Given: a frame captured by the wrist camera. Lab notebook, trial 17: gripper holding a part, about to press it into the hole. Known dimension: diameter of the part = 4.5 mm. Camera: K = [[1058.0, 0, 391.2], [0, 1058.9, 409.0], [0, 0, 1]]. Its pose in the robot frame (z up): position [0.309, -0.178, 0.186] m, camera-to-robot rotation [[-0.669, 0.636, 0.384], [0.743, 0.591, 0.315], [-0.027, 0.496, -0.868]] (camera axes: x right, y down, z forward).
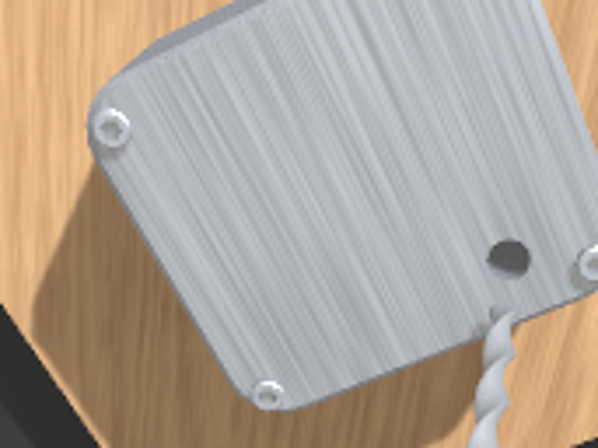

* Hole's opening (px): (508, 260)
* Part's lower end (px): (506, 309)
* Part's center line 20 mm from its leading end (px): (494, 390)
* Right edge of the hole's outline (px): (530, 256)
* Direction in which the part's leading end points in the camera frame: [0.16, -0.59, 0.79]
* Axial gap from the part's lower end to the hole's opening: 3.0 mm
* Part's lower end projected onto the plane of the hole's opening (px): (504, 301)
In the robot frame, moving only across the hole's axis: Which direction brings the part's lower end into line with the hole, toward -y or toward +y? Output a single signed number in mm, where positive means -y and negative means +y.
4.0
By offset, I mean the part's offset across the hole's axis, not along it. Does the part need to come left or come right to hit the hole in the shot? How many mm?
Right, 1.6 mm
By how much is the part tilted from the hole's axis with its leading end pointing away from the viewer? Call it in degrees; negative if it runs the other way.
-5
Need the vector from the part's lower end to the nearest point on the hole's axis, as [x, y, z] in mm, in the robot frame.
[-4.9, -4.0, 0.0]
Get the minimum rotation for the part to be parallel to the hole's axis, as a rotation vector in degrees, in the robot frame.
[-1, -11, 0]
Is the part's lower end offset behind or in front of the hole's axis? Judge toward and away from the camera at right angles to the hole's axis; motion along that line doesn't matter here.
Behind
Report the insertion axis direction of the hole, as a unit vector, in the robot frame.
[0.00, 0.00, -1.00]
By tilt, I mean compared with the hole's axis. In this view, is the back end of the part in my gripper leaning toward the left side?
Yes
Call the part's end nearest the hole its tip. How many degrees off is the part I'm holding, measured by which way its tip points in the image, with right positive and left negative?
9°
